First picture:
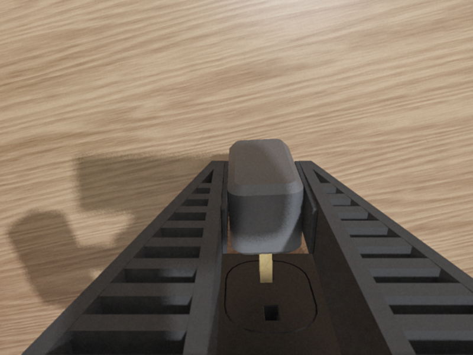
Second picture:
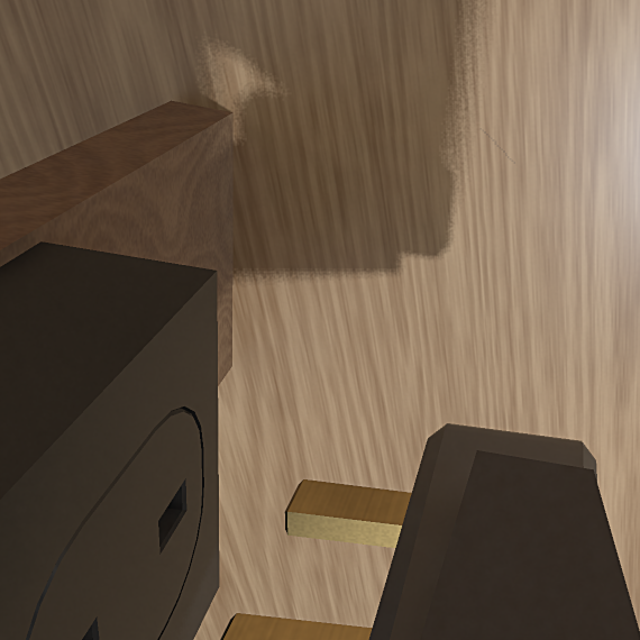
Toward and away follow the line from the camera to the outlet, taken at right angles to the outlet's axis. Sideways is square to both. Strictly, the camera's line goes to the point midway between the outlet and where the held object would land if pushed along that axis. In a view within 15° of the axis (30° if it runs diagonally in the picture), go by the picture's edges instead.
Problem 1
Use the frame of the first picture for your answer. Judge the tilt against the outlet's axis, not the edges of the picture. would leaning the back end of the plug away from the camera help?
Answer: yes
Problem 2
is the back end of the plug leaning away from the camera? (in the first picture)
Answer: no
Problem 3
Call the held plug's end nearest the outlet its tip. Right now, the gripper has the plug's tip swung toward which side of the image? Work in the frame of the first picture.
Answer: Right
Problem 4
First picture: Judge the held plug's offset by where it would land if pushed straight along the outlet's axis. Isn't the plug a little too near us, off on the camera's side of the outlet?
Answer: No
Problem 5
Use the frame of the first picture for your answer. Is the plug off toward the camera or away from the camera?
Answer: away from the camera
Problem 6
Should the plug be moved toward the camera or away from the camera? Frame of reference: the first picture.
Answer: toward the camera
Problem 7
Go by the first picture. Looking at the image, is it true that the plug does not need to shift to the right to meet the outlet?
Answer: No
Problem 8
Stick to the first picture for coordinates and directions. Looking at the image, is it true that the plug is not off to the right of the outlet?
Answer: Yes
